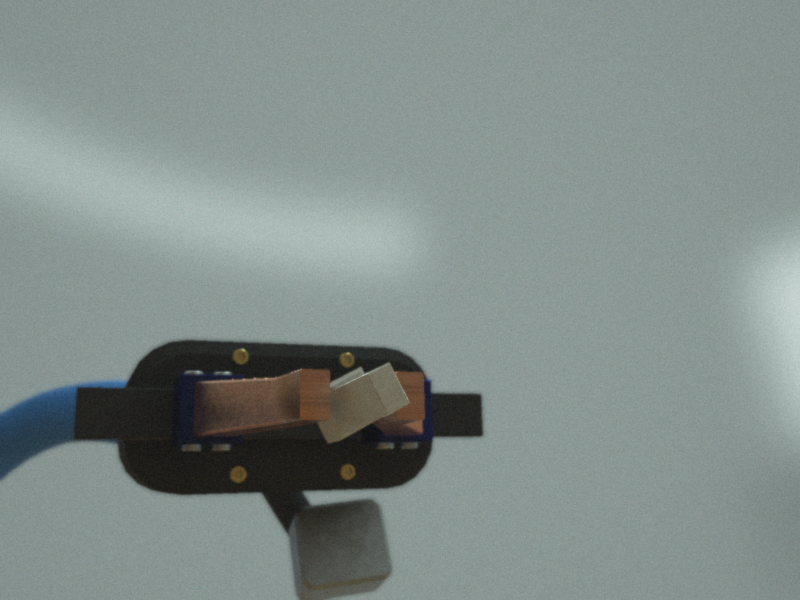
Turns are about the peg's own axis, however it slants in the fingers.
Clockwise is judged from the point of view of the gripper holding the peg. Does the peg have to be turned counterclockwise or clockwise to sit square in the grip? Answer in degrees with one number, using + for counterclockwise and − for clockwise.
27.4

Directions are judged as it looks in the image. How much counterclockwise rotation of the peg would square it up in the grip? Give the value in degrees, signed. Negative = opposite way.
-27.4
